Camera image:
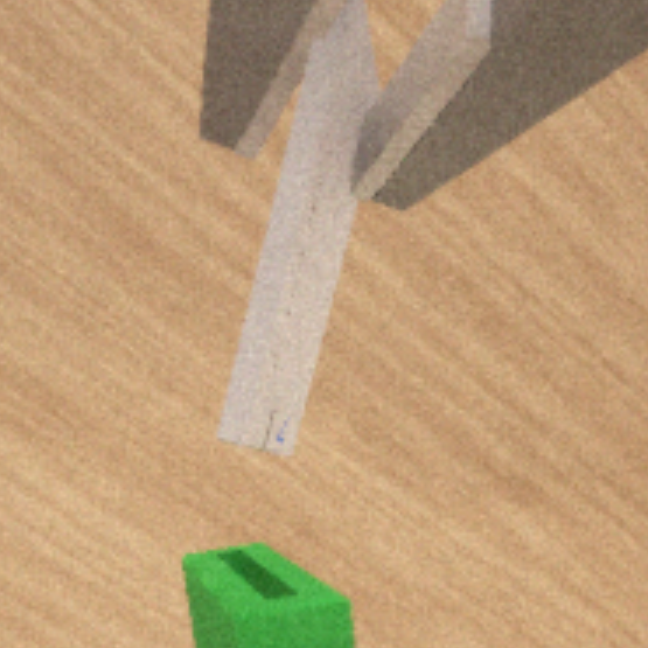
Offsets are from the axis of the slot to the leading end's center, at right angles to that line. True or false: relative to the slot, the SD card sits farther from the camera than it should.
True
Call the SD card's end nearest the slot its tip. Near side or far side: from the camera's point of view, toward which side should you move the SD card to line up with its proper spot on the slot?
Near side
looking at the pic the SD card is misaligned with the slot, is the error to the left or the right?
to the right
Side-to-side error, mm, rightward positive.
1.9 mm
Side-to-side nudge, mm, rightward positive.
-1.9 mm
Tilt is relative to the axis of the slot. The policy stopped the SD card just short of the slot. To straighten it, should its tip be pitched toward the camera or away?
Its tip should be pitched away from the camera.
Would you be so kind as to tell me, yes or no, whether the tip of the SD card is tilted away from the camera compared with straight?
No
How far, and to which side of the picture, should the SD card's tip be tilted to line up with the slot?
22° to the right
